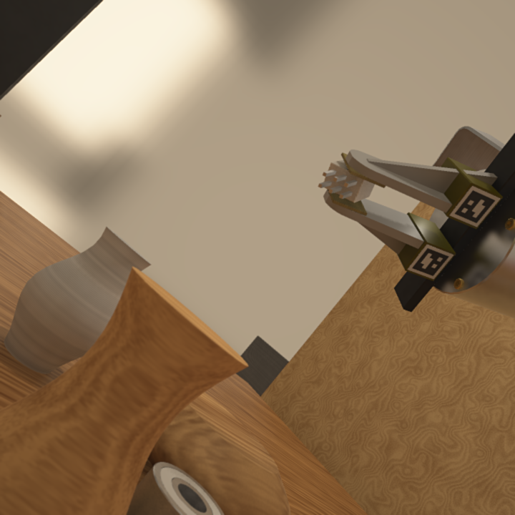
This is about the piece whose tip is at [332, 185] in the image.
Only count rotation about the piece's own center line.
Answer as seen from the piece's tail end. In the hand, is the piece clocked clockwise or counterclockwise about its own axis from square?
clockwise
